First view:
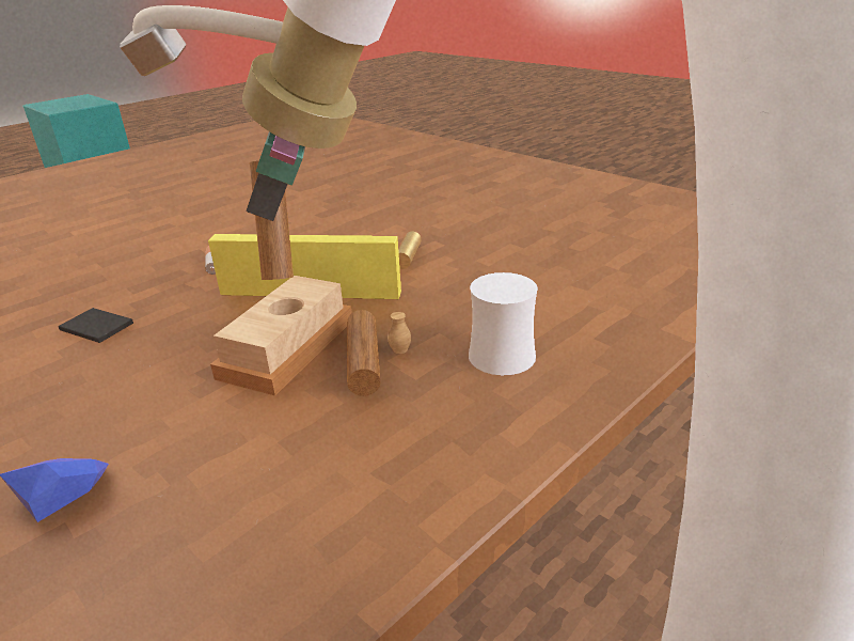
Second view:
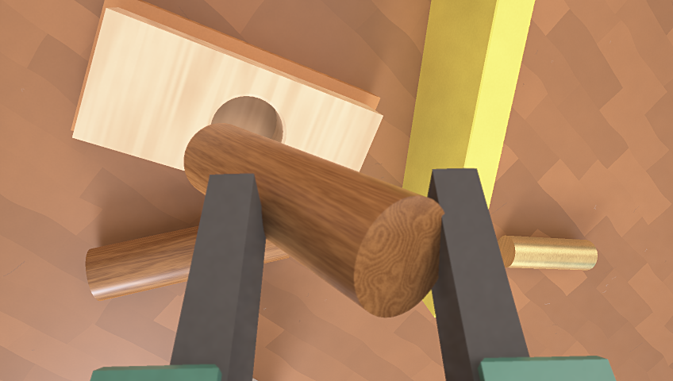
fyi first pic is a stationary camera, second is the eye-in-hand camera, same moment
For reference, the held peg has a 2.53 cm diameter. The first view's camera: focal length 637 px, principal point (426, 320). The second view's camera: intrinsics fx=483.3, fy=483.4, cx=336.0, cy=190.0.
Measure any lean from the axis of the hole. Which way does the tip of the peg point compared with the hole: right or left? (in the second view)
Left
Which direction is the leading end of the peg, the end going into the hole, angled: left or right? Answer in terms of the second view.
left
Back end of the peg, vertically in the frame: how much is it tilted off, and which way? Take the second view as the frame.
2.1°, up
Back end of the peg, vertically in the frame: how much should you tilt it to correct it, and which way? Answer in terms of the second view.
2.1°, down
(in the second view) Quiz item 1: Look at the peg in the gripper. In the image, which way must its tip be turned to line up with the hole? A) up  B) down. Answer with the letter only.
A
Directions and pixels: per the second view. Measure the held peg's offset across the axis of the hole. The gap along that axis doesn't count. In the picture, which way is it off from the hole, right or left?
left
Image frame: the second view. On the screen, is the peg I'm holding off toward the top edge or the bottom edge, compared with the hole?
bottom
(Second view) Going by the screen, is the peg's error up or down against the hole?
The error is down on the screen.
